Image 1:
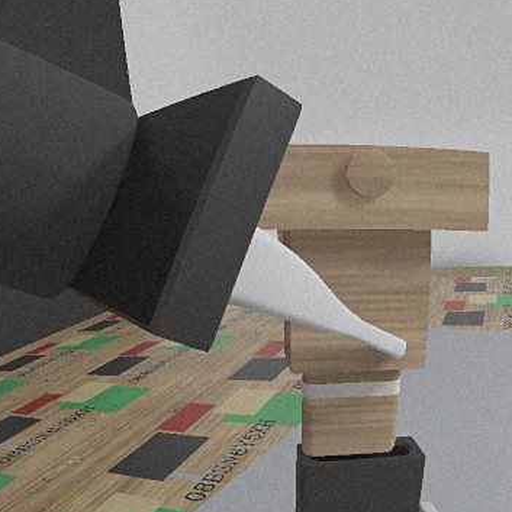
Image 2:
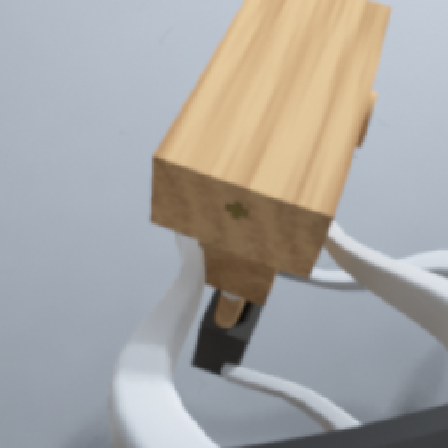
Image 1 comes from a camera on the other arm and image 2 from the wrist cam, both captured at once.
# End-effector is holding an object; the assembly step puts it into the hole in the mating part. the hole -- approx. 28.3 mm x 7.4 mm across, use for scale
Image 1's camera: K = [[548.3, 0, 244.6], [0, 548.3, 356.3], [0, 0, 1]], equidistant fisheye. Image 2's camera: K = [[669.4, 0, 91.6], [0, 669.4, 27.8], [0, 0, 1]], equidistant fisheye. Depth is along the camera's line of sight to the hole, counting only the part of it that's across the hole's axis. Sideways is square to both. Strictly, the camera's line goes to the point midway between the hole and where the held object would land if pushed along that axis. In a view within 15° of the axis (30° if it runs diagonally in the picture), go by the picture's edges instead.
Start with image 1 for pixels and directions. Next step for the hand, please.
Move the object 0.0034 m right. Then push it straight in.
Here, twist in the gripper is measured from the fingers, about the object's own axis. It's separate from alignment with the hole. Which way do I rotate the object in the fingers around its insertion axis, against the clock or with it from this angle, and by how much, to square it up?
Against the clock, 31°
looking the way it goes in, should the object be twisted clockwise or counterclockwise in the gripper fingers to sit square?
counterclockwise
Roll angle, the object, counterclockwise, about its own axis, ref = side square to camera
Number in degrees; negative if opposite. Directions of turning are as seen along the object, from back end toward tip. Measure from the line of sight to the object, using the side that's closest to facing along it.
13
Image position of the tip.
(348, 449)
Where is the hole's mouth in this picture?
(360, 450)
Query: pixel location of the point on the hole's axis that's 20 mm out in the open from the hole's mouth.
(364, 383)
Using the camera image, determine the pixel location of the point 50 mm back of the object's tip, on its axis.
(354, 269)
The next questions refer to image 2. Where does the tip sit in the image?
(239, 289)
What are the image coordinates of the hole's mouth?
(245, 281)
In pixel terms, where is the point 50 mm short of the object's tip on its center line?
(269, 174)
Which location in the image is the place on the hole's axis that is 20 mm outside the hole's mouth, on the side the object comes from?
(256, 241)
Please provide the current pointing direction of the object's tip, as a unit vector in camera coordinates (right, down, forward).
[0.04, 0.78, 0.62]
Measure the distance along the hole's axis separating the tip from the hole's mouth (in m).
0.0002 m
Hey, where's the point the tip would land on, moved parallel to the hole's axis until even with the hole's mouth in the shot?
(239, 289)
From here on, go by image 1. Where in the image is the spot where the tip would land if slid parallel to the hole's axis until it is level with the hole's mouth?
(348, 450)
